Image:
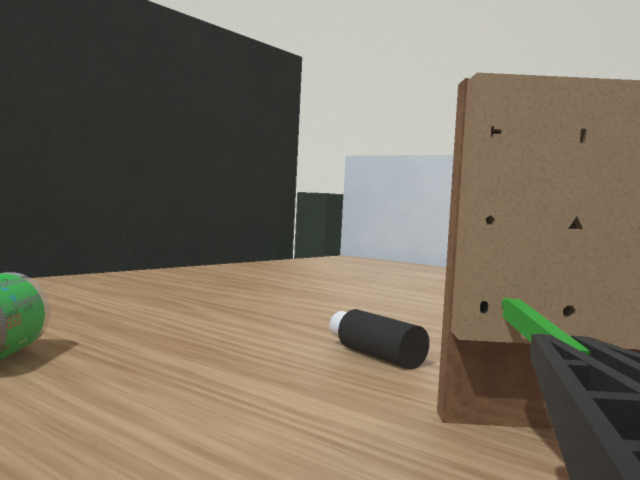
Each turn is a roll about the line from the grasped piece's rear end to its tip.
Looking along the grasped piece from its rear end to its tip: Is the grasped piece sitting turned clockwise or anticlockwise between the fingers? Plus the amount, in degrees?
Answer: 3 degrees clockwise
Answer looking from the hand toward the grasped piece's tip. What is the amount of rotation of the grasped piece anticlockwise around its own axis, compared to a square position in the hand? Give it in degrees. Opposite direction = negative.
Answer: -3
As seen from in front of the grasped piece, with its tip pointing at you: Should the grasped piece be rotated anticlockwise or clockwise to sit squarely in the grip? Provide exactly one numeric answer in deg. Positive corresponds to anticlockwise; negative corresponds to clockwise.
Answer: -3
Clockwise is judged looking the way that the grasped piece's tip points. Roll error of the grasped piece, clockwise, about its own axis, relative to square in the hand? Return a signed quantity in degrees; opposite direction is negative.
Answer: 3
